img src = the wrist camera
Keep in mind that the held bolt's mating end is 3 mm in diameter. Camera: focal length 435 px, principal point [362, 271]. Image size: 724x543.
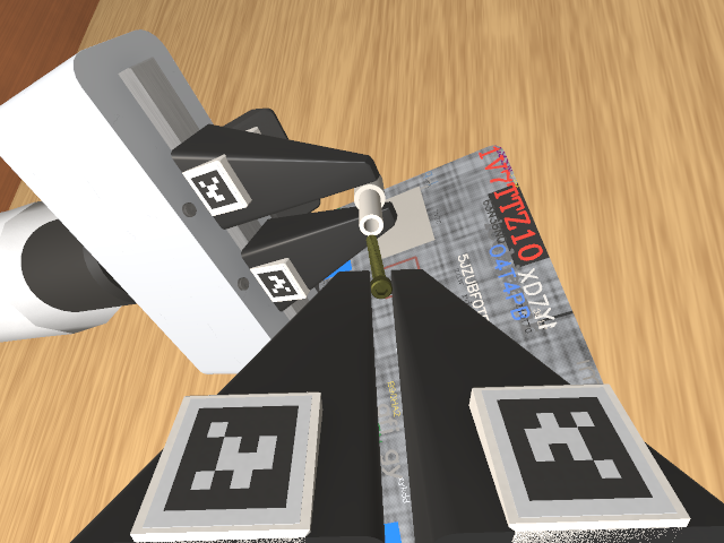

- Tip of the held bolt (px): [371, 239]
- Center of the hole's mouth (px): [371, 225]
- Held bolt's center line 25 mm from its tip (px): [381, 288]
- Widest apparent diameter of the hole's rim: 15 px
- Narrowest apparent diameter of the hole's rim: 14 px
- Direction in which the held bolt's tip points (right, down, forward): [-0.06, -0.48, 0.88]
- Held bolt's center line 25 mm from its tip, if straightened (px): [375, 297]
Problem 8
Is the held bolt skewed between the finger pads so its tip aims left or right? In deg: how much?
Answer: Left, 3°
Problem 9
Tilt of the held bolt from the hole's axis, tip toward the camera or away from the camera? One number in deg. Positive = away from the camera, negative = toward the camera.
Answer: 5
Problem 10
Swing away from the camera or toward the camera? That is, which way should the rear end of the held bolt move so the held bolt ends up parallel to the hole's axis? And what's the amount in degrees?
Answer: Away, 5°
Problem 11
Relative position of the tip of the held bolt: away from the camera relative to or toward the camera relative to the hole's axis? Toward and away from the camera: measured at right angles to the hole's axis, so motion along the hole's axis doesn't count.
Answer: Toward
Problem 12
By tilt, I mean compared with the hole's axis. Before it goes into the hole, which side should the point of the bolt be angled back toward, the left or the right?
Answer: It should be angled back toward the right.
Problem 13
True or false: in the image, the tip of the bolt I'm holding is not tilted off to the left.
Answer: False
